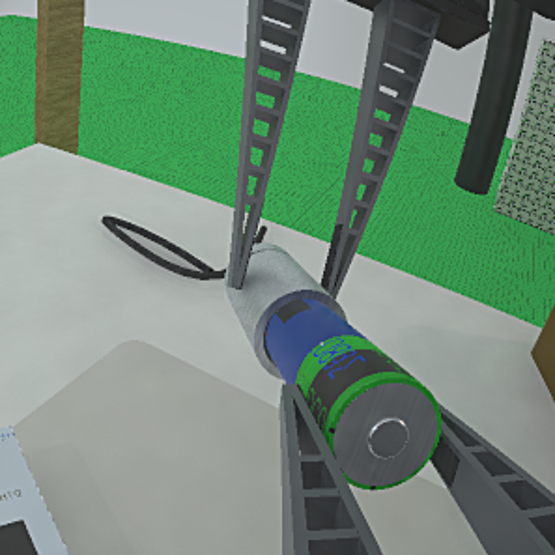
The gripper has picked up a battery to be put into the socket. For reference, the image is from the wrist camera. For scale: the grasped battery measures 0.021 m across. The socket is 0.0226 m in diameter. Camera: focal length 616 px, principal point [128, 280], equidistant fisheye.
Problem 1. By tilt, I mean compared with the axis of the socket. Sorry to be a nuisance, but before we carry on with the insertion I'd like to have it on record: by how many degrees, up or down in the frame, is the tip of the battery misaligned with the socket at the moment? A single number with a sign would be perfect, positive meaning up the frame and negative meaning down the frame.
-8°
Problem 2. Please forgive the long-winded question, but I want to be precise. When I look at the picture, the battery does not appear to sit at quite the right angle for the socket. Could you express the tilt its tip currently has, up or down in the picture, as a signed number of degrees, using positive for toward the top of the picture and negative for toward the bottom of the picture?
-8°
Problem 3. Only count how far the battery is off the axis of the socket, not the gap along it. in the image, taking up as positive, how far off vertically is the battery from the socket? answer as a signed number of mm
+1.7 mm
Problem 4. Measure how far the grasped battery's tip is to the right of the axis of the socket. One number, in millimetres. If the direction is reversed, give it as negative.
-0.8
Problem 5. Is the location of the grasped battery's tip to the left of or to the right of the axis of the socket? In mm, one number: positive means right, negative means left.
-0.8
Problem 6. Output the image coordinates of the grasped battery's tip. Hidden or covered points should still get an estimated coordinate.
[302, 336]
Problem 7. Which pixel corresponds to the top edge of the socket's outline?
[305, 299]
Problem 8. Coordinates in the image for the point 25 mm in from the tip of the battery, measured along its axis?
[324, 361]
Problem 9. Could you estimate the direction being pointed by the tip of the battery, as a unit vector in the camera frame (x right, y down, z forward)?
[0.06, -0.15, 0.99]
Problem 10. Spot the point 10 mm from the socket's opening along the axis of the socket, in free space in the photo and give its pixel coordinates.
[311, 351]
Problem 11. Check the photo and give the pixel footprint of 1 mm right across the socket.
3.4
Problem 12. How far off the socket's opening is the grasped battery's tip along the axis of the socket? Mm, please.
3.4 mm
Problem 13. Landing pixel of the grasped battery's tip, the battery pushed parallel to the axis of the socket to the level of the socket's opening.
[299, 331]
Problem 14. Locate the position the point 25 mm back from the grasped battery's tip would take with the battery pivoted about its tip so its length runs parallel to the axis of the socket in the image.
[329, 374]
